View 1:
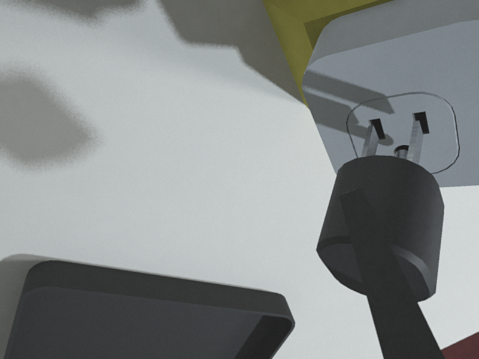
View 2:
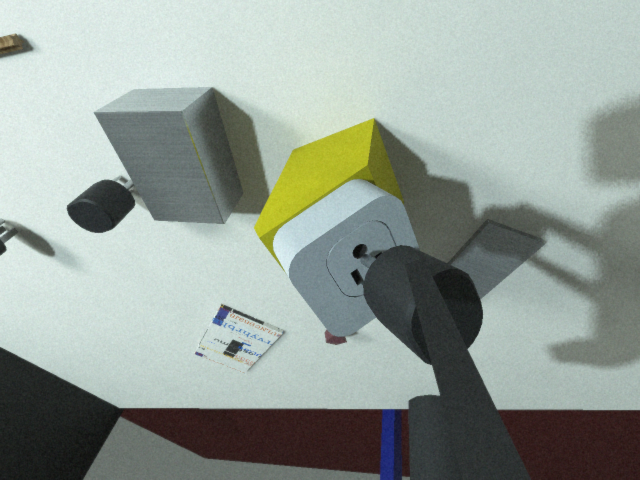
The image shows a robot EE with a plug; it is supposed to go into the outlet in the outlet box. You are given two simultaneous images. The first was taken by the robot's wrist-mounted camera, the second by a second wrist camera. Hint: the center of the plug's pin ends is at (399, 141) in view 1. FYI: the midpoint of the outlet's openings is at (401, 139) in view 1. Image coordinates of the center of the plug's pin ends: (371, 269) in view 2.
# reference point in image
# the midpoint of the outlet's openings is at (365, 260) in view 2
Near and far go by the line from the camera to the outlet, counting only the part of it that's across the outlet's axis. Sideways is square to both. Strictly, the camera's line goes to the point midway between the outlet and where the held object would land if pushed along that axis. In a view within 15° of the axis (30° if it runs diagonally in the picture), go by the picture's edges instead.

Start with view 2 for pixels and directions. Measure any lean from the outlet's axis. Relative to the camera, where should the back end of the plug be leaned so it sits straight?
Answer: Away from the camera
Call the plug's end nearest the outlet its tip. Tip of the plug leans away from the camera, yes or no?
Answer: Yes
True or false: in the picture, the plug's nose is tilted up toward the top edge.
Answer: False
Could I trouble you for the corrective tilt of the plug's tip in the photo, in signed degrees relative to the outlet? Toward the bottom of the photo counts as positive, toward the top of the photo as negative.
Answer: -7°
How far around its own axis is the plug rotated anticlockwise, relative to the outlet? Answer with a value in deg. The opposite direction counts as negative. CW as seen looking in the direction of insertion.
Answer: 2
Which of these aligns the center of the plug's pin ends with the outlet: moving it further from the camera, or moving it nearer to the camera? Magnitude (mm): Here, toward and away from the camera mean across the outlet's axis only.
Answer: nearer, 2.3 mm
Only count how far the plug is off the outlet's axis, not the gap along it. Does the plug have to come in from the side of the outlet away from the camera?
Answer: Yes
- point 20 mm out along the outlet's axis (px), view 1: (396, 185)
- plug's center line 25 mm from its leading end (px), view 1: (386, 209)
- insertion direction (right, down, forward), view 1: [0.32, -0.72, 0.62]
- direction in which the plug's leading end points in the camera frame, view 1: [0.35, -0.80, 0.49]
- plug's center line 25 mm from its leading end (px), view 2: (408, 294)
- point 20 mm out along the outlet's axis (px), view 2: (390, 286)
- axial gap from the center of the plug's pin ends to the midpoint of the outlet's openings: 3.7 mm
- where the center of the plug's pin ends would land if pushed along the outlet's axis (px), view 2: (366, 264)
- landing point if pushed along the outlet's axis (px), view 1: (400, 133)
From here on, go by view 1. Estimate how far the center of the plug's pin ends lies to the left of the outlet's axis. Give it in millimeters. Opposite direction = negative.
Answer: 0.5
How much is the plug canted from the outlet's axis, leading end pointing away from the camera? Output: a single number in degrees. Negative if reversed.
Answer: -8
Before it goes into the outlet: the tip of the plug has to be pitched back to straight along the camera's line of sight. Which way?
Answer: Away from the lens
